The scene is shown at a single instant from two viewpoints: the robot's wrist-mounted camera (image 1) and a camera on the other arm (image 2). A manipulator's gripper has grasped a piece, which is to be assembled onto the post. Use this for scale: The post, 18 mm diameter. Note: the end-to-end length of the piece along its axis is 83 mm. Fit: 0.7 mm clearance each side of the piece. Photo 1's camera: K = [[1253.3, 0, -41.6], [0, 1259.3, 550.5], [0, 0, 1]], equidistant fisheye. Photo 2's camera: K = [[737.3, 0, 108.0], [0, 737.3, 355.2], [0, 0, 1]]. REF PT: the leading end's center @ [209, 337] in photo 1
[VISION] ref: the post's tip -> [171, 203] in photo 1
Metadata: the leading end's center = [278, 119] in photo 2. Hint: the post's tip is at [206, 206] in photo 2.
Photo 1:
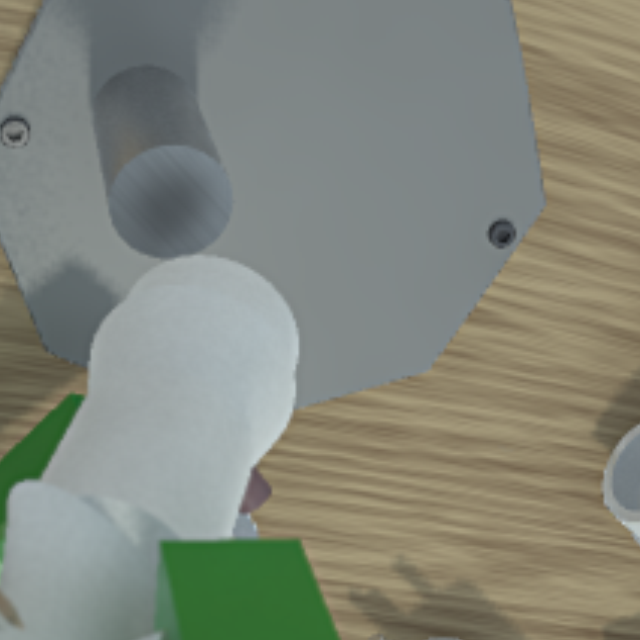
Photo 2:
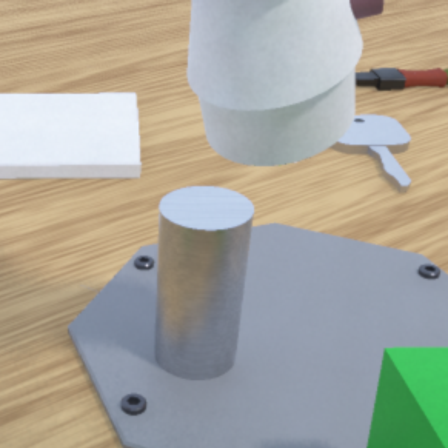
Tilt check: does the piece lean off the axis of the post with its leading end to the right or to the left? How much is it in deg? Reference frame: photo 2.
12° right

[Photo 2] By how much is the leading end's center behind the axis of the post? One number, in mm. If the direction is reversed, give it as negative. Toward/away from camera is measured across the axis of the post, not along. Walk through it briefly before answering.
Photo 2: leading end at [278, 119], post at [206, 206]
Photo 1: leading end at [209, 337], post at [171, 203]
Let g be the gap along the axis, d the offset away from photo 2's camera, and s the offset to the right in photo 2
s ≈ 11.0 mm
In photo 2 it looks 15.1 mm out along the axis: 0.89 g + 0.45 d - 0.02 s = 15.1
In photo 1 it looks 0.0 mm across the axis (right is positive): 0.95 d + 0.32 s = 0.0
Solving: g = 19.1 mm, d = -3.7 mm
Answer: -3.7

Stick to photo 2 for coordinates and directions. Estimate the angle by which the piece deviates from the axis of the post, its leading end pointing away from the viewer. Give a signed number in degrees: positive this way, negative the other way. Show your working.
If it were straight, the piece would be seen about 70° from end-on
It's seen about 54° from end-on
Its rear end leans 70 - 54 = 16° toward the viewer, so its leading end points away from the viewer
Answer: 16

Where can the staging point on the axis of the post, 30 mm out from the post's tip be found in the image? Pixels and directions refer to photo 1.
[200, 305]

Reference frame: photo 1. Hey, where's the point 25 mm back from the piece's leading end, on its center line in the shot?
[167, 436]

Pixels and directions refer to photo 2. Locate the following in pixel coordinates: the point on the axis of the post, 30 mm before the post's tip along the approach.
[219, 42]

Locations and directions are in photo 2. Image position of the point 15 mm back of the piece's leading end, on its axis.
[269, 37]

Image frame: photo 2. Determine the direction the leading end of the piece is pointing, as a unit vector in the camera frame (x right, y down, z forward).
[0.26, 0.60, 0.76]

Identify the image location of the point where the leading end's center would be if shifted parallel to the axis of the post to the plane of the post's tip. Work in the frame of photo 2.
[264, 220]

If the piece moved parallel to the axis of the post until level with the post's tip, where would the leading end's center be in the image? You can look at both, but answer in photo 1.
[191, 272]
